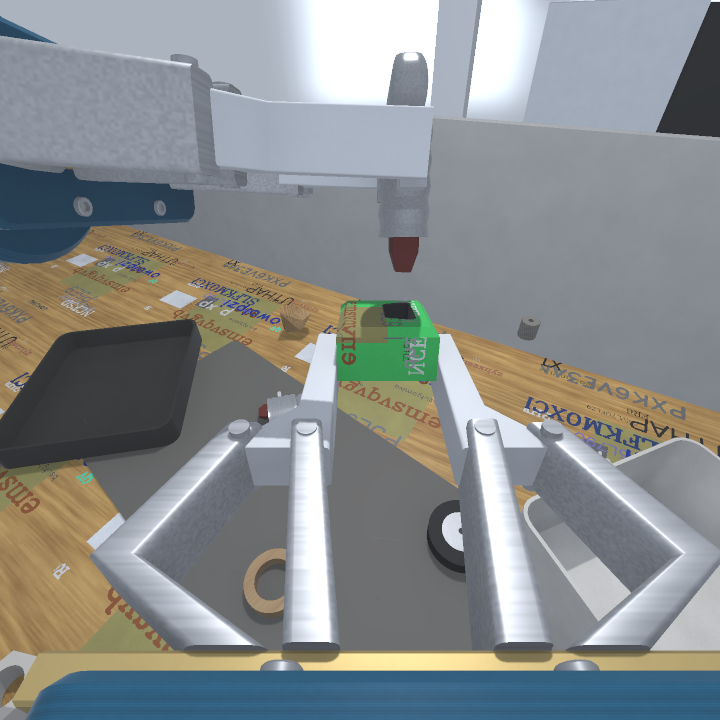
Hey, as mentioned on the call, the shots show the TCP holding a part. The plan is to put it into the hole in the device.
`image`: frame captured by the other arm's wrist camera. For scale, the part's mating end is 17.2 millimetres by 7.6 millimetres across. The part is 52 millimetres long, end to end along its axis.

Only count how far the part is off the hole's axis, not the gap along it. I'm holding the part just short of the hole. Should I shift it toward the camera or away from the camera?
I should shift it away from the camera.
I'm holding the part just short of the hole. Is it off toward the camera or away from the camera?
It's off toward the camera.
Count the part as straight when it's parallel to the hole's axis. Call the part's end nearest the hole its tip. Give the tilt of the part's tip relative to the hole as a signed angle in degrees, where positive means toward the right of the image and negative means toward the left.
+2°
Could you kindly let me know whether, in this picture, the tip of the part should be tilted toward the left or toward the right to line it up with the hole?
The tip should be tilted toward the left.
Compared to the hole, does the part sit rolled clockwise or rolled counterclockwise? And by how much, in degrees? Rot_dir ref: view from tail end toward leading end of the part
0 degrees
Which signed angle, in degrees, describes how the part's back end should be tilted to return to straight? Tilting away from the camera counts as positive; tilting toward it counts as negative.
-7°
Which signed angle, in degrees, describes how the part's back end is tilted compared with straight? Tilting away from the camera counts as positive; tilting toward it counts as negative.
+7°
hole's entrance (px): (397, 310)
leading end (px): (402, 271)
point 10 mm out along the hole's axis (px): (399, 279)
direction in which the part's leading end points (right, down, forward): [0.02, 0.95, 0.30]
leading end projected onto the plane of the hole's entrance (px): (400, 312)
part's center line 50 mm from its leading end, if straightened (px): (410, 70)
